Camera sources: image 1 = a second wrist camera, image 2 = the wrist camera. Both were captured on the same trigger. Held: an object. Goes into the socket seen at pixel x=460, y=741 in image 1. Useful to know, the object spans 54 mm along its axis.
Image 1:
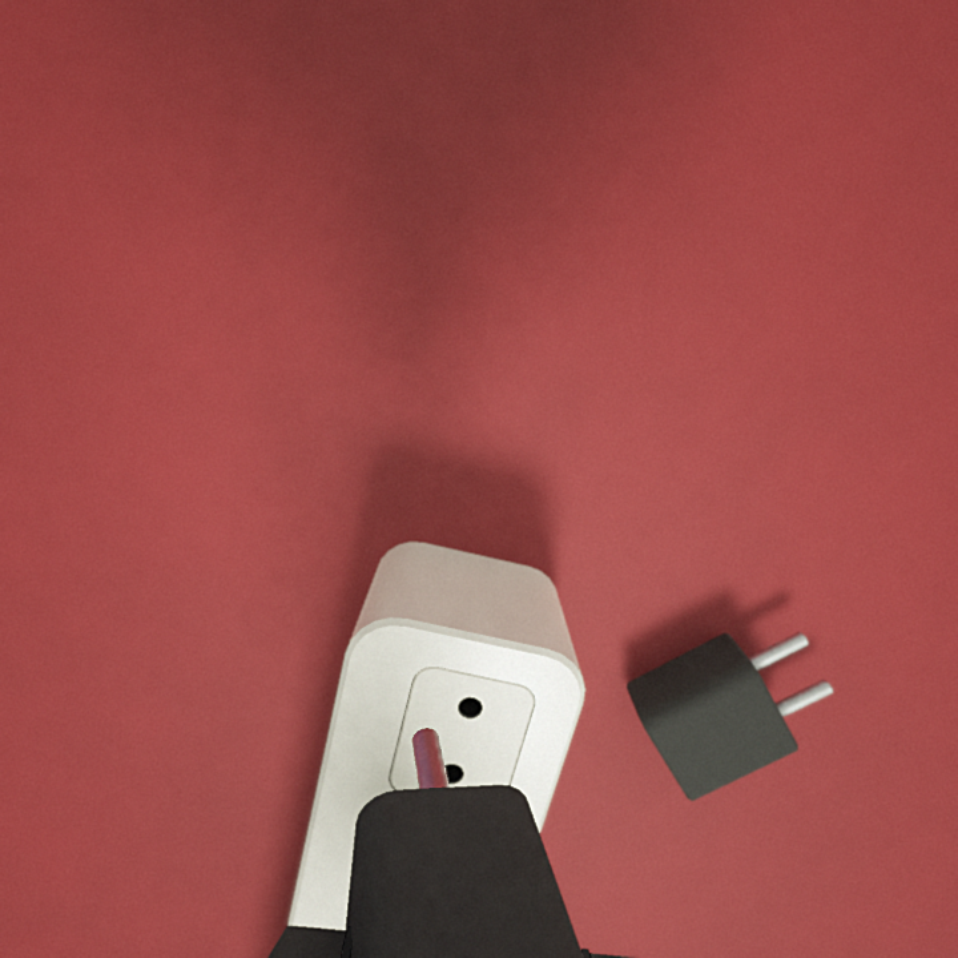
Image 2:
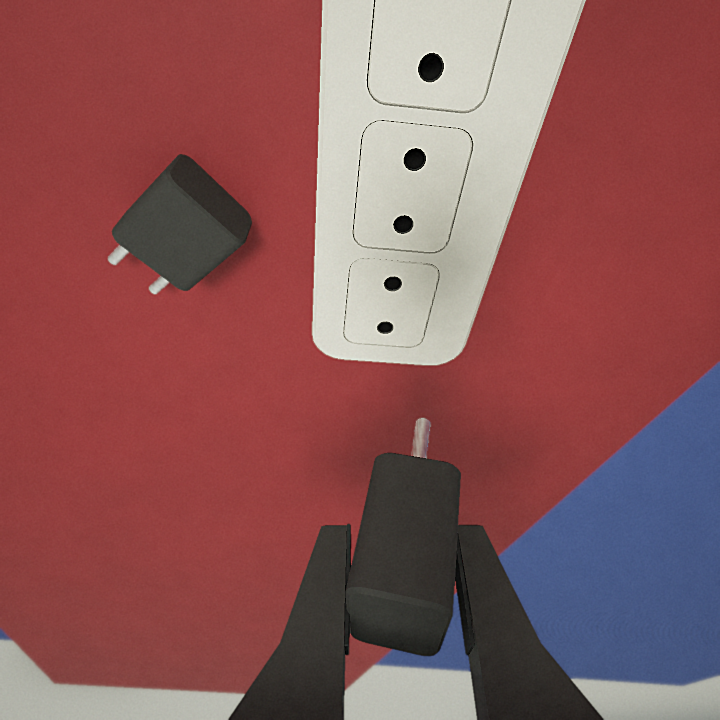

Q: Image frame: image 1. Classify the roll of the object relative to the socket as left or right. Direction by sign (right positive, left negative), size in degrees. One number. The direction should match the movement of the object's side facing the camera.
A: -6

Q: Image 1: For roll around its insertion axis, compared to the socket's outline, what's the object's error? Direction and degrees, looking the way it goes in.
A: Counterclockwise 6°

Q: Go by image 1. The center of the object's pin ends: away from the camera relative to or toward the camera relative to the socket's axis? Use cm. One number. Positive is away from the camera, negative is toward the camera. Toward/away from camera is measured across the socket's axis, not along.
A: -2.28

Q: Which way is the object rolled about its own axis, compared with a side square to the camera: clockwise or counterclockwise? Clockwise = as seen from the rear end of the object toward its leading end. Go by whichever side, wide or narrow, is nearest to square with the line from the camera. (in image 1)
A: Clockwise

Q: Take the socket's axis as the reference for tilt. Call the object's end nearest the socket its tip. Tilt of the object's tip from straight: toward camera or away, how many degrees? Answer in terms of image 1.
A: Toward, 2°

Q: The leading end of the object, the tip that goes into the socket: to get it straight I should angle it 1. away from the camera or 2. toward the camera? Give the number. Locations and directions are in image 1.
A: 1
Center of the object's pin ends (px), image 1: (418,784)
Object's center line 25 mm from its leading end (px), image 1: (440,934)
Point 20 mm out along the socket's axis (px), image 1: (459,806)
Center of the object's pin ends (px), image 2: (420,440)
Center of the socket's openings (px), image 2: (388,306)
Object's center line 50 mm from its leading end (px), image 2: (397,608)
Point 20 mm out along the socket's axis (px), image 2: (391,346)
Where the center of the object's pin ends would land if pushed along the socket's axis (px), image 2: (411,353)
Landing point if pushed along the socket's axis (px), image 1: (433,655)

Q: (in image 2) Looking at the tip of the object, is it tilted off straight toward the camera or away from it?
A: Away

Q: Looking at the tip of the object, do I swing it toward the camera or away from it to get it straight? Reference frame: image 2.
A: Toward
